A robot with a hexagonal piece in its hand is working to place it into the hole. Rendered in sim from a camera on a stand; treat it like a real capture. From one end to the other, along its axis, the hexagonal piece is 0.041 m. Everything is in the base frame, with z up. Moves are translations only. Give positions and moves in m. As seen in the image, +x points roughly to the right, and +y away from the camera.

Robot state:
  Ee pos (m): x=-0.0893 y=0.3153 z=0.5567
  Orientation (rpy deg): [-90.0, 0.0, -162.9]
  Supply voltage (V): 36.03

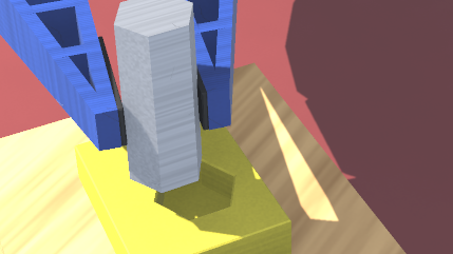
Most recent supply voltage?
36.03 V
